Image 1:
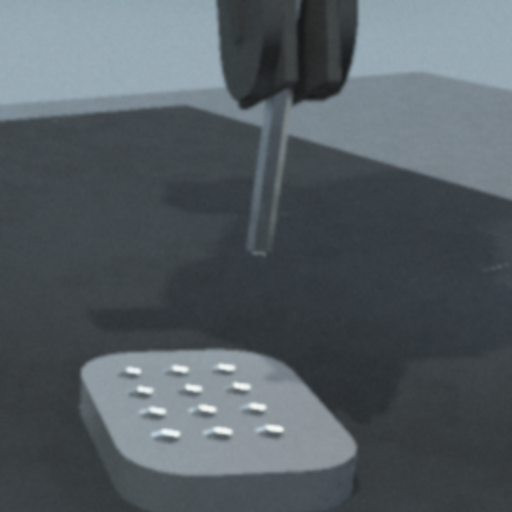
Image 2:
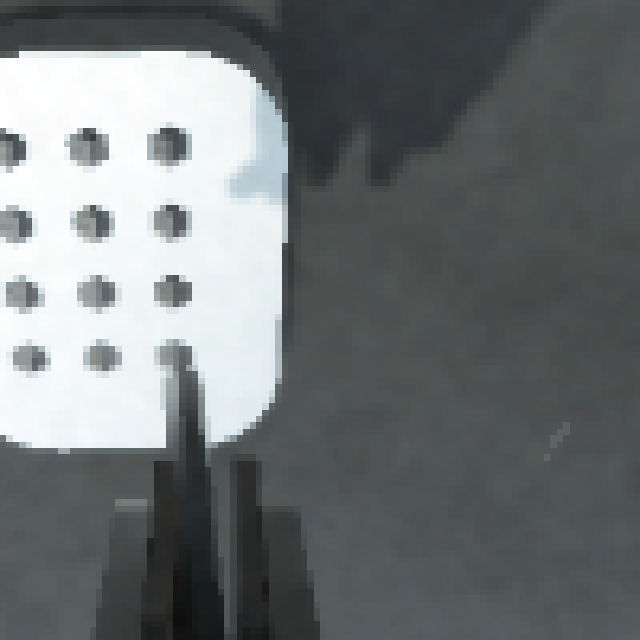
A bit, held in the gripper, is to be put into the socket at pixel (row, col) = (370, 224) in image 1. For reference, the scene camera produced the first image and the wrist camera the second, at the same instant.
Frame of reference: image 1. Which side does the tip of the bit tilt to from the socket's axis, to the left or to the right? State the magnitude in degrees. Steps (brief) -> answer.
Tip at [258, 251]
20 mm back along its center line: [276, 118]
If it were straight, that would be at [268, 118]
The difference has a component of 7.7 px to the right
At about 7.01 px/mm, that's 7.7 / 7.01 = 1.1 mm
Its tail end leans asin(1.1 / 20) = 3° that way, so its tip points to the left
=> left, 3 degrees
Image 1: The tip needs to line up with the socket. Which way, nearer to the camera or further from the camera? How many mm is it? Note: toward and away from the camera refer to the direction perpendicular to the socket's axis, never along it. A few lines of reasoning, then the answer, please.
Image 1: tip at [258, 251], socket at [224, 370]
Image 2: tip at [183, 378], socket at [169, 146]
Let g be the gap along the axis, d the offset away from image 1's camera, and s the offset to the right in image 1
s ≈ 3.9 mm
In image 1 it looks 18.0 mm out along the axis: 0.94 g + 0.35 d = 18.0
In image 2 it looks 19.5 mm out along the axis: 0.54 g - 0.81 d + 0.22 s = 19.5
Solving: g = 22.2 mm, d = -8.2 mm
=> further, 8.2 mm
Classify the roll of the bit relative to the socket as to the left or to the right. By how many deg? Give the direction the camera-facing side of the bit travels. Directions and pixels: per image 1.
Unclear from this view: probably between 6 degrees left and 29 degrees right. A closer look or another angle would help.
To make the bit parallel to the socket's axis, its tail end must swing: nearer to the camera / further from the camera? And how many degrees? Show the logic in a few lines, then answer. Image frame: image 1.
If it were straight, the bit would be seen about 74° from end-on
It's seen about 76° from end-on
Its tail end leans 76 - 74 = 2° further from the camera, so its tip points nearer to the camera
=> nearer, 2 degrees
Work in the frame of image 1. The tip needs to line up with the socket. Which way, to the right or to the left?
left
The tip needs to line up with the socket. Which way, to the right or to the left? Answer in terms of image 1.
left
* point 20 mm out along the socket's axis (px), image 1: [232, 249]
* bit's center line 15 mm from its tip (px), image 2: [192, 497]
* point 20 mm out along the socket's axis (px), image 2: [166, 281]
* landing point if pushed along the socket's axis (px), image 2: [184, 227]
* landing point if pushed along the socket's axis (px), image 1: [247, 390]
